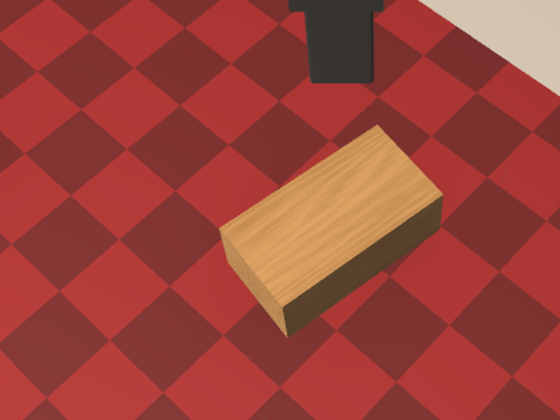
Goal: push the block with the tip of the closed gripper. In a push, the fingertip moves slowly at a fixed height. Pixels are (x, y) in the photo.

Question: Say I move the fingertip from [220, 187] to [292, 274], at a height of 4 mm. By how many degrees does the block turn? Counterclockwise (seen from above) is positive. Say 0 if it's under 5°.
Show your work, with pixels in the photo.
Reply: In the photo, it goes mostly down.
The center of mass is at [333, 229]. Projected to the push's height, it's at [334, 241].
The push's line passes left of the center of mass.
Pushing down, left of the center of mass, turns it counterclockwise.
Answer: 40
